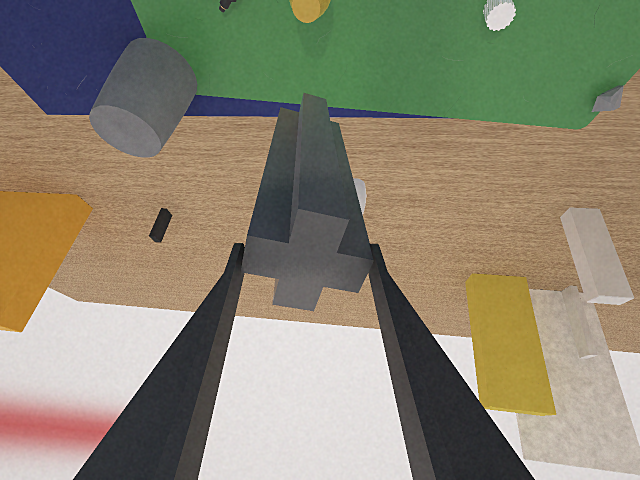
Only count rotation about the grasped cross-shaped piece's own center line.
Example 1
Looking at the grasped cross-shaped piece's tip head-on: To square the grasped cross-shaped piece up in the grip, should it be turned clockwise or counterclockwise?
clockwise

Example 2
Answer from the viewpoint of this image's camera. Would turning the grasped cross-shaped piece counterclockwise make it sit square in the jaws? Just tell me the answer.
yes
